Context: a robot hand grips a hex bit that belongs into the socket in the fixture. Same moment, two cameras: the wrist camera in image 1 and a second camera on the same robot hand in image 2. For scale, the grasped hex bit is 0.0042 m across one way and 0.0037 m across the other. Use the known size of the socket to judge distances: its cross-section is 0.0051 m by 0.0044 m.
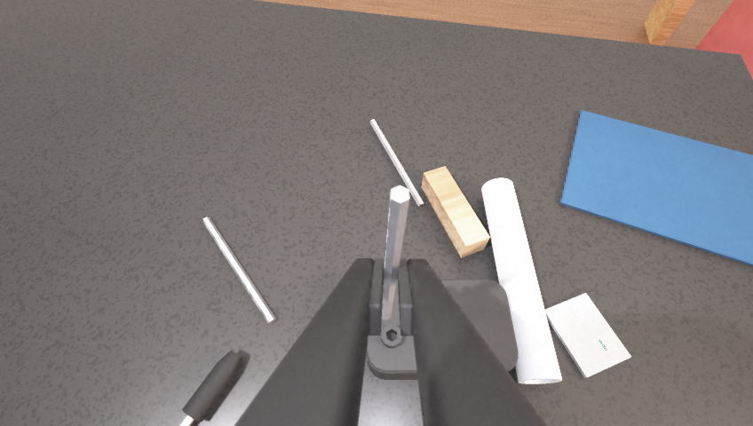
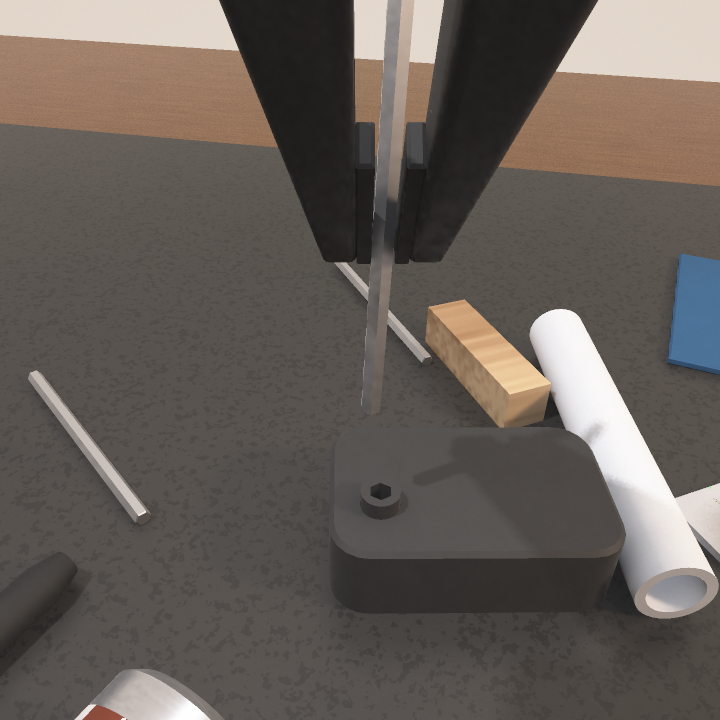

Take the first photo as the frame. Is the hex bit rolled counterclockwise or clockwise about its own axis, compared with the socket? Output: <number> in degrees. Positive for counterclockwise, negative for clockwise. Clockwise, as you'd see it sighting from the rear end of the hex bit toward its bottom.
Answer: -1
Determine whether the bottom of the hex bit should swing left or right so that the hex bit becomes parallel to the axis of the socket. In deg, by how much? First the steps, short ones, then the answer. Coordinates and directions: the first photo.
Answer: Bottom at (385, 315)
50 mm back along its center line: (393, 250)
If it were straight, that would be at (386, 255)
The difference has a component of 6.7 px right
At about 4.04 px/mm, that's 6.7 / 4.04 = 1.7 mm
Its rear end leans asin(1.7 / 50) = 2° that way, so its bottom points left
=> right, 2°
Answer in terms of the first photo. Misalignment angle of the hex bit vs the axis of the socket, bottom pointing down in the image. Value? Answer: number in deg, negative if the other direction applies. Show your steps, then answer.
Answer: Bottom at (385, 315)
50 mm back along its center line: (393, 250)
If it were straight, that would be at (386, 255)
The difference has a component of 4.3 px up in the image
At about 3.65 px/mm, that's 4.3 / 3.65 = 1.2 mm
Its rear end leans asin(1.2 / 50) = 1° that way, so its bottom points down in the image
=> 1
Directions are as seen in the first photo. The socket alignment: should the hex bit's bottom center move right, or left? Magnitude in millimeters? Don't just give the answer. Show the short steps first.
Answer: Bottom at (385, 315), socket at (391, 335)
Gap along the axis ≈ 20.9 mm
Pushed straight in, it lands at (385, 330)
Its miss has a component of 6.5 px left
Scale that way ≈ 2.44 px/mm
Offset = 6.5 / 2.44 = 2.7 mm
=> right, 2.7 mm
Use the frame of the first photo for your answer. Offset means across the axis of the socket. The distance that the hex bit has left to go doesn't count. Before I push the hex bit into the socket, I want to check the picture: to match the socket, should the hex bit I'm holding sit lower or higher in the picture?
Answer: lower
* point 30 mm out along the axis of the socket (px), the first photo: (393, 313)
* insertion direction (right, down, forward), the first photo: [0.02, 0.53, 0.85]
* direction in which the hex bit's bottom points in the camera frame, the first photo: [-0.02, 0.55, 0.83]
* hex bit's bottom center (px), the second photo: (370, 409)
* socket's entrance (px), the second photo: (380, 491)
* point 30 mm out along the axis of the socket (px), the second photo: (386, 378)
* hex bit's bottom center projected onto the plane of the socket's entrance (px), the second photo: (368, 484)
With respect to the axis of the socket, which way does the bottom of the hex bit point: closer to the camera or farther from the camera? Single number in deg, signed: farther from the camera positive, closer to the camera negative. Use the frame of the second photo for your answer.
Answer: -1
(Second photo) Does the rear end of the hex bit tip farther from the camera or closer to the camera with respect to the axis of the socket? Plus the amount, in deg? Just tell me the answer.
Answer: farther, 1°
